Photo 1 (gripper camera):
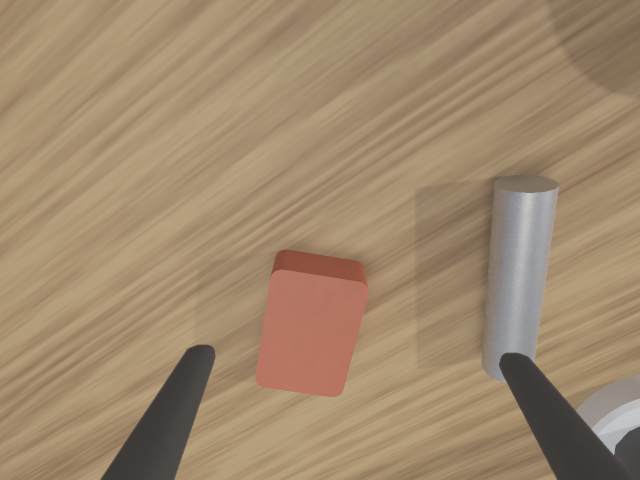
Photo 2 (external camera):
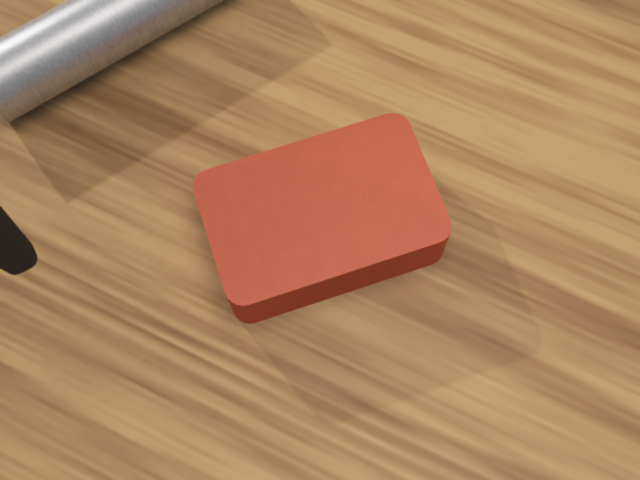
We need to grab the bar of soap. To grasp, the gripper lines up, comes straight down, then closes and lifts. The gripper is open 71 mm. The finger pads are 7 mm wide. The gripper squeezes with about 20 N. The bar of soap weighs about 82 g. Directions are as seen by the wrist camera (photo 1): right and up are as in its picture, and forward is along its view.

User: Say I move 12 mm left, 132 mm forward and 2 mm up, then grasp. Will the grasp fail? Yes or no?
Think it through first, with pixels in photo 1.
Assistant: Open fingertips: (251, 287) and (378, 291)
Their height above the table: 14 mm
Way in: clear.
The fingers overlap it by 10 mm from their tips.
Width at the pads: 53 mm
Once gripped, the pads press on it about 5° from head-on.
Weight: about 82 g
Center of mass: (309, 325), 26 mm horizontally from the middle of where it's gripped
The pads can hold that.
Answer: No
